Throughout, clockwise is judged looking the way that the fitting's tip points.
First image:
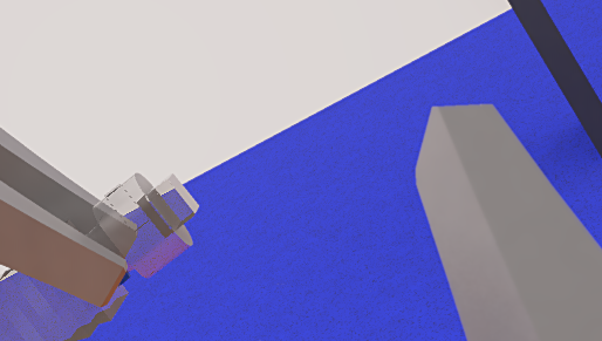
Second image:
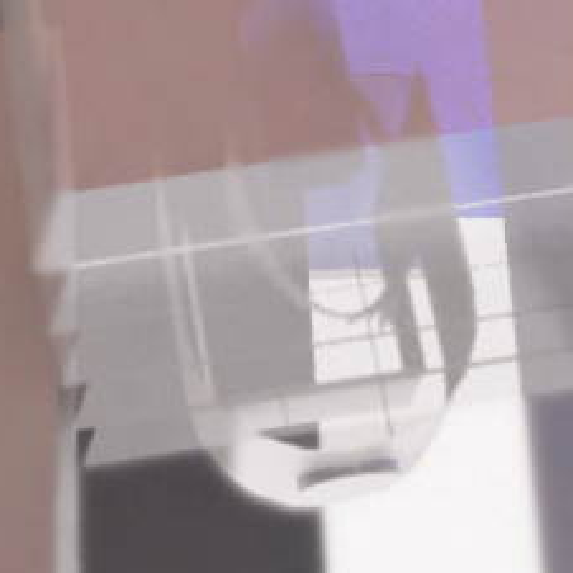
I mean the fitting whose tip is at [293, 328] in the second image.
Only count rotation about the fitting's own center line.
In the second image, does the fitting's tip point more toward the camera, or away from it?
away
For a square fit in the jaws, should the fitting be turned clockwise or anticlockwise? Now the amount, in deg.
6 deg clockwise
